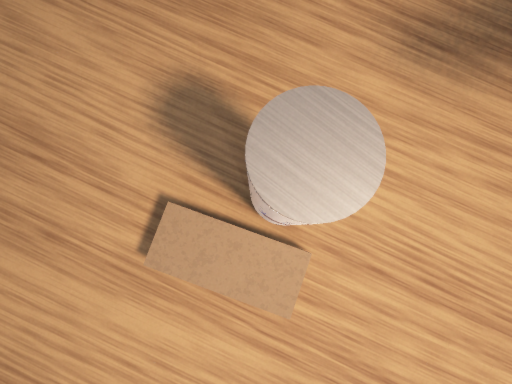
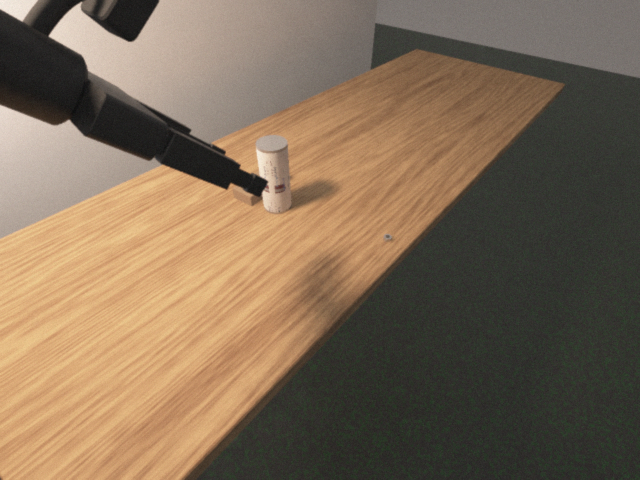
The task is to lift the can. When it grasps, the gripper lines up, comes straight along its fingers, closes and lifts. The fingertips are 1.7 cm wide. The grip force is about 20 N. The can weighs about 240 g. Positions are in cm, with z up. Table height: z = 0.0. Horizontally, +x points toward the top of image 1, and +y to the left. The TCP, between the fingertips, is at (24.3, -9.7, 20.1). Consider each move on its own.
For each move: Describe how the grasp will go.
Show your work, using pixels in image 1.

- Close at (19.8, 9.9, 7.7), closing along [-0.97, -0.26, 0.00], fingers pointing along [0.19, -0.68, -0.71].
Open fingertips: (260, 116) and (297, 247)
Their height above the table: 7.7 cm
Way in: clear.
The fingers overlap it by 3.2 cm from their tips.
Width at the pads: 5.1 cm
Once gripped, the pads press on it about 10° from head-on.
Weight: about 240 g
Center of mass: (293, 179)
The pads can hold that.
Answer: It's held firmly, and lifts cleanly.

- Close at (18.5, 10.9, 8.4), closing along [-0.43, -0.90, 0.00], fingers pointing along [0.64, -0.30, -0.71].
Open fingertips: (194, 173) and (324, 234)
Their height above the table: 8.4 cm
Way in: clear.
The fingers overlap it by 1.4 cm from their tips.
They meet a corner or a slope.
That's too steep for friction to hold.
Answer: It slips out as the fingers close.

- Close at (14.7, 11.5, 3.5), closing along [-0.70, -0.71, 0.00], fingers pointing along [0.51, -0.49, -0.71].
Open fingertips: (210, 225) and (291, 305)
Their height above the table: 3.5 cm
Way in: clear.
Between the pads: nothing. They close 3.4 cm short of it.
Answer: The fingers miss it, and close on air.

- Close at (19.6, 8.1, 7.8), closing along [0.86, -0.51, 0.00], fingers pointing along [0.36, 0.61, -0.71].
Open fingertips: (276, 244) and (344, 127)
Their height above the table: 7.8 cm
Way in: clear.
The fingers overlap it by 3.3 cm from their tips.
Width at the pads: 5.2 cm
Once gripped, the pads press on it about 10° from head-on.
Weight: about 240 g
Center of mass: (293, 179)
The pads can hold that.
Answer: It's held firmly, and lifts cleanly.

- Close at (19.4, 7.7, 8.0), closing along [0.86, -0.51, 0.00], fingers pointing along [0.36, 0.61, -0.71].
Open fingertips: (283, 247) and (352, 128)
Their height above the table: 8.0 cm
Way in: clear.
The fingers overlap it by 2.7 cm from their tips.
Width at the pads: 5.0 cm
Once gripped, the pads press on it about 15° from head-on.
Weight: about 240 g
Center of mass: (293, 179)
The pads can hold that.
Answer: It's held firmly, and lifts cleanly.
